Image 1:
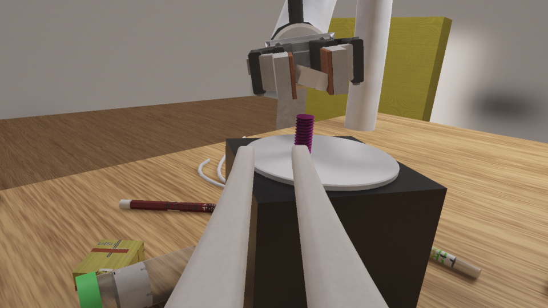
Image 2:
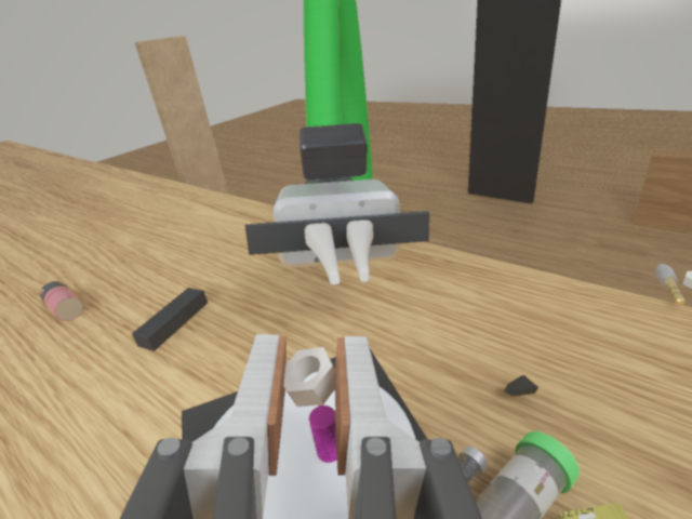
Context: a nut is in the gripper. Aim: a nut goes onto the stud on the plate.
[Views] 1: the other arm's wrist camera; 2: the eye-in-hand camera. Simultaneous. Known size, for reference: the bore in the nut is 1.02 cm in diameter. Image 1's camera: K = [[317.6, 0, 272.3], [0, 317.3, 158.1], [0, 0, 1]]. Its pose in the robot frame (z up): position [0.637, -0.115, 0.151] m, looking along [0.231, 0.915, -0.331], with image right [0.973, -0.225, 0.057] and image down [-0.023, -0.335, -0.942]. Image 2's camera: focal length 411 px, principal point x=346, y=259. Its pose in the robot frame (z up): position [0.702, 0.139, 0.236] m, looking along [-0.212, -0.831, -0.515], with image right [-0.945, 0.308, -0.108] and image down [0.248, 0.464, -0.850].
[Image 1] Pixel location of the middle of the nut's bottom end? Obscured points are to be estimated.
x=308, y=86
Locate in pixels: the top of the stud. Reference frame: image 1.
x=305, y=115
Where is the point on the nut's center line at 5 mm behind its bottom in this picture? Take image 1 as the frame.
x=311, y=76
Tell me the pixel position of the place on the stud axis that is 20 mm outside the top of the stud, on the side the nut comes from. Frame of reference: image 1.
x=309, y=77
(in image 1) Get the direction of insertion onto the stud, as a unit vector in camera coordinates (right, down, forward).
[-0.06, 0.94, 0.33]
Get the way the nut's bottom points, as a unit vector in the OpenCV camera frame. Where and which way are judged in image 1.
[-0.29, 0.92, 0.27]
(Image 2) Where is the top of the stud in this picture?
x=322, y=415
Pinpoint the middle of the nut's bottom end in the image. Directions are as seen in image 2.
x=315, y=384
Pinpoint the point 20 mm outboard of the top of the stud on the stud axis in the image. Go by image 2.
x=313, y=374
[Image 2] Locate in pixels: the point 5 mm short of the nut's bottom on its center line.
x=309, y=375
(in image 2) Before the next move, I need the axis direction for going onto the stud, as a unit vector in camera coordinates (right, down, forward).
[0.11, 0.85, 0.52]
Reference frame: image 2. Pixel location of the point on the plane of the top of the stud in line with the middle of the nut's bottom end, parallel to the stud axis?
x=322, y=415
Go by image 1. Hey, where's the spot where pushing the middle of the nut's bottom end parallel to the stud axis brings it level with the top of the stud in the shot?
x=305, y=115
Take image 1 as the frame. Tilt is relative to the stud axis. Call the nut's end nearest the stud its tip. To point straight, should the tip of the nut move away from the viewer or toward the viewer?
away
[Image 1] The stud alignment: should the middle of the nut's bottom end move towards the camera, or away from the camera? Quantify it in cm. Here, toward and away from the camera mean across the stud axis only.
0.0 cm
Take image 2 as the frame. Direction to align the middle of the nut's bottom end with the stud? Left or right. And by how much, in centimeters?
0.0 cm
